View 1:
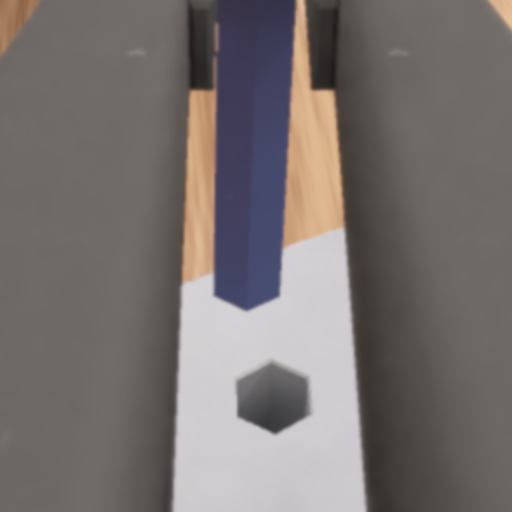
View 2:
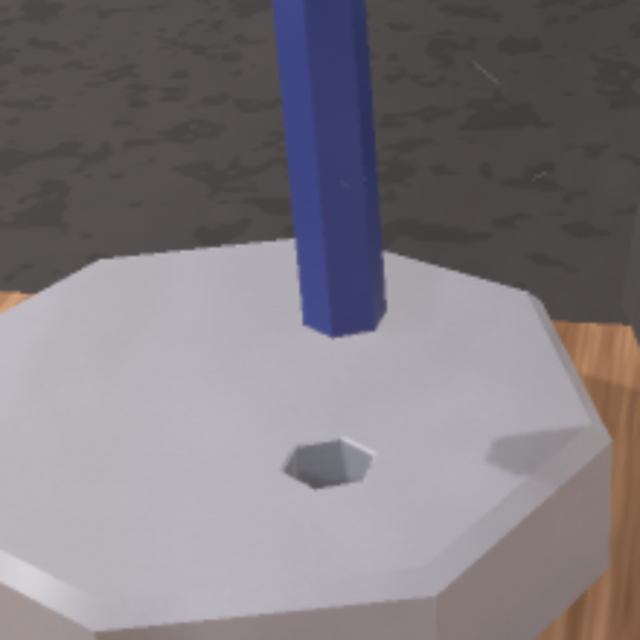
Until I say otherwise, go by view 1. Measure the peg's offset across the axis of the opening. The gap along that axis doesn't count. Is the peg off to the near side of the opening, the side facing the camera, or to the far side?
far

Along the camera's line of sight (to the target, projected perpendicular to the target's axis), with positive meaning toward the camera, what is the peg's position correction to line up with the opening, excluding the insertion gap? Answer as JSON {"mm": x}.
{"mm": 1.1}

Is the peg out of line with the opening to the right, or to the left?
left

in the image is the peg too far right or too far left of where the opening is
too far left

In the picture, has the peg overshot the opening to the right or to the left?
It has overshot to the left.
